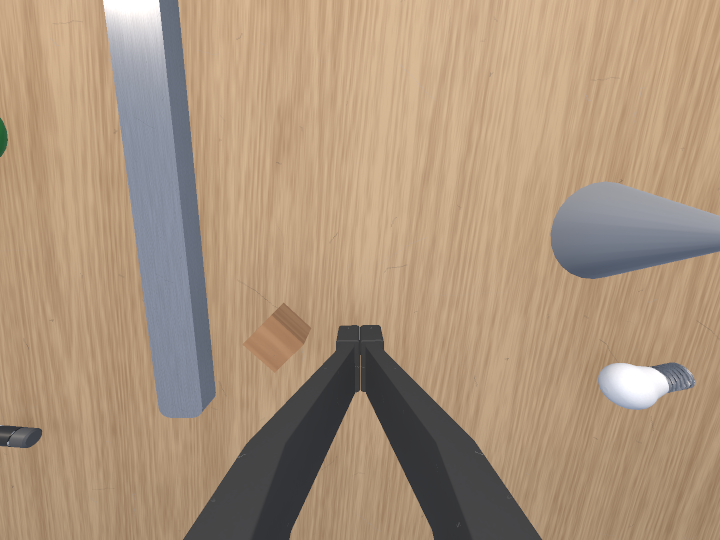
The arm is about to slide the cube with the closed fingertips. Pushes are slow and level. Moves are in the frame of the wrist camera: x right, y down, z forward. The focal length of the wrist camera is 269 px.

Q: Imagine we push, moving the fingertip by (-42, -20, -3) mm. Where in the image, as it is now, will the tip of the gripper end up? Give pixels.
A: (278, 312)

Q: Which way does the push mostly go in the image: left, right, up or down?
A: left

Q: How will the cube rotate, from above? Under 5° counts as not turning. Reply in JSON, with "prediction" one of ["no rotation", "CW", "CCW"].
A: {"prediction": "CCW"}

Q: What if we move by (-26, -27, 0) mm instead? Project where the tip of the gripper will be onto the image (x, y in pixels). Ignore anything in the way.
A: (311, 297)

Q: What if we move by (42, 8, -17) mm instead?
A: (449, 374)

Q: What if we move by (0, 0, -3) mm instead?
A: (360, 350)

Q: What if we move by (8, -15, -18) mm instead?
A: (377, 326)

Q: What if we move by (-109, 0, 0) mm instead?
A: (156, 348)
